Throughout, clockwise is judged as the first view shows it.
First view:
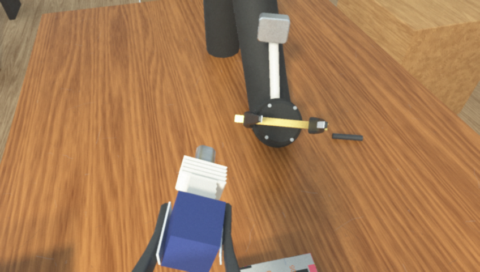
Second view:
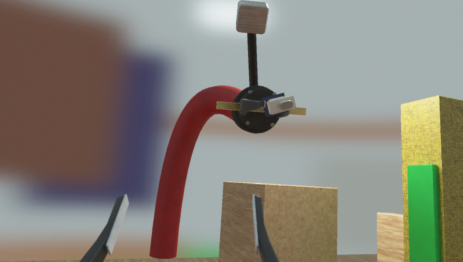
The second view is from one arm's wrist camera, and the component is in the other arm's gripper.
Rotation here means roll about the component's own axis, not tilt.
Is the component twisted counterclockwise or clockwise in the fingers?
Clockwise
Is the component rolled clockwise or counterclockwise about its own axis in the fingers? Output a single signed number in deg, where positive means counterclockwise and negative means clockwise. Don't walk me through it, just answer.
-19
